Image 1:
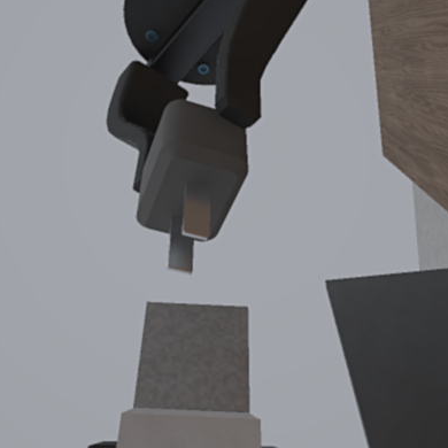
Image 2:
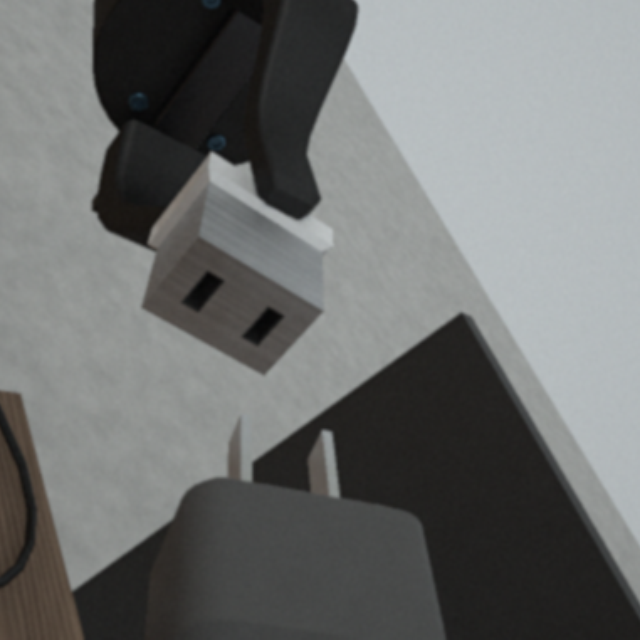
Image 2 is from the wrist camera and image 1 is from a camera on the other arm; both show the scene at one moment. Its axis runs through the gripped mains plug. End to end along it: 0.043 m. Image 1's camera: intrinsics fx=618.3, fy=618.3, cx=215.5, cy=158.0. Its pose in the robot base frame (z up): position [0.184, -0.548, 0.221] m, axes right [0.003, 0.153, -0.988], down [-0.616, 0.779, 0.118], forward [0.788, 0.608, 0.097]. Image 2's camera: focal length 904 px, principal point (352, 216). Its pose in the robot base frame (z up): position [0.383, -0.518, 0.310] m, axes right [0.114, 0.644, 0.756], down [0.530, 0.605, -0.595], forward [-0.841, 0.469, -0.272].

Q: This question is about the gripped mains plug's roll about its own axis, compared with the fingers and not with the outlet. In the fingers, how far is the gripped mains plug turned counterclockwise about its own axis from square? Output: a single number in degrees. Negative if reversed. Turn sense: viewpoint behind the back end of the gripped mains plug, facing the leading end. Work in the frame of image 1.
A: -18
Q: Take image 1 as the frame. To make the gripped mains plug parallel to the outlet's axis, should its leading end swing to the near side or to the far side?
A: far side
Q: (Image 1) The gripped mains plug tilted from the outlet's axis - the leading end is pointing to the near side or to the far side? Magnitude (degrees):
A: 4° to the near side
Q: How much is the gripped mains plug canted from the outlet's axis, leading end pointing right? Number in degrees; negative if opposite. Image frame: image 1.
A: +1
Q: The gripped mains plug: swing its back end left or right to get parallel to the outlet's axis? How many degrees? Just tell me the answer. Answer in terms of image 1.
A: 1° right
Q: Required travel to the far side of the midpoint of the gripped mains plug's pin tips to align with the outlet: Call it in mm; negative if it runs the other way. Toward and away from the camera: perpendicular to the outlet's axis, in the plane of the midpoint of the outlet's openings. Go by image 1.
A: -8.8
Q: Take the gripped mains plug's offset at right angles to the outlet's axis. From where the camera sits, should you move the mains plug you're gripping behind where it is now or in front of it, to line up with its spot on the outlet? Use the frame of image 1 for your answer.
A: In front
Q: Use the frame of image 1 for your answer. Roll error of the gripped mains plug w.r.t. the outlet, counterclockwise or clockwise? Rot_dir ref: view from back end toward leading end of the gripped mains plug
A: counterclockwise
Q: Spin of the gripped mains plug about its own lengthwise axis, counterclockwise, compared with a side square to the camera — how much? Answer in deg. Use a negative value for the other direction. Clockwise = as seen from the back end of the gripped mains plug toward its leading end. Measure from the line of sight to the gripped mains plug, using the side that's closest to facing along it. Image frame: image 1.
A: +16
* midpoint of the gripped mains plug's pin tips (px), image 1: (187, 254)
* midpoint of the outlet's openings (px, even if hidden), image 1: (195, 343)
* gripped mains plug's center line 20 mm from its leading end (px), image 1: (190, 197)
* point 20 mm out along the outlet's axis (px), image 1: (200, 260)
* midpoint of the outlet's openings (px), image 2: (233, 309)
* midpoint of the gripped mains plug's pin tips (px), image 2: (280, 435)
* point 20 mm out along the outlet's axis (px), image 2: (223, 385)
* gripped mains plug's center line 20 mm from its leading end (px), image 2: (286, 547)
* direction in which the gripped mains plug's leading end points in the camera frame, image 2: [-0.11, -0.53, 0.84]
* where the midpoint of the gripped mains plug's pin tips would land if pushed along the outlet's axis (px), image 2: (284, 320)
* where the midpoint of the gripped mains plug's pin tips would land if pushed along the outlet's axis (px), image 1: (178, 365)
